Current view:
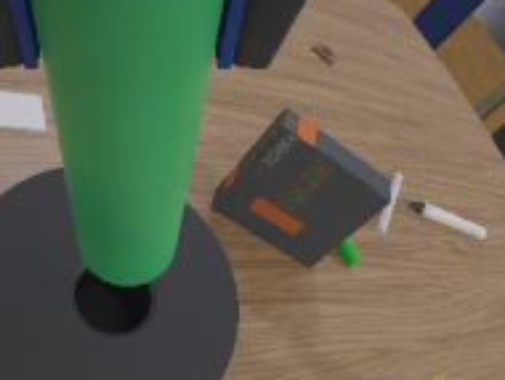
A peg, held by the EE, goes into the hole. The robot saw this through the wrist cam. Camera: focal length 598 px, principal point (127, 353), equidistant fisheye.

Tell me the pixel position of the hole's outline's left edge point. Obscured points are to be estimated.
(75, 291)
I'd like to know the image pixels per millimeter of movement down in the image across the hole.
3.2
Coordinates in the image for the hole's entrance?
(114, 294)
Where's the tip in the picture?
(127, 243)
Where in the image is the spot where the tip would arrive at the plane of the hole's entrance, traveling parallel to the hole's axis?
(97, 286)
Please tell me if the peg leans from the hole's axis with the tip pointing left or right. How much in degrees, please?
Right, 15°
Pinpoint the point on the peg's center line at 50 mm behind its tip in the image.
(127, 131)
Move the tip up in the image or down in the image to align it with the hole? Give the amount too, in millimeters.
Down, 2 mm
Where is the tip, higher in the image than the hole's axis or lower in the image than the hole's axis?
Higher
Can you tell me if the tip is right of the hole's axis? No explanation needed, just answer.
No
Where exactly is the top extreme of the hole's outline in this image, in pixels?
(114, 257)
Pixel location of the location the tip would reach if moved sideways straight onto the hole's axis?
(147, 252)
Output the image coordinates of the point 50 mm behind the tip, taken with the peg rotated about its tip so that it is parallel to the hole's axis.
(201, 136)
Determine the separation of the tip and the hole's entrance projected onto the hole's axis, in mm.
35 mm
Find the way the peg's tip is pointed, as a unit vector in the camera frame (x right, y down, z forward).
[0.00, 0.21, 0.98]
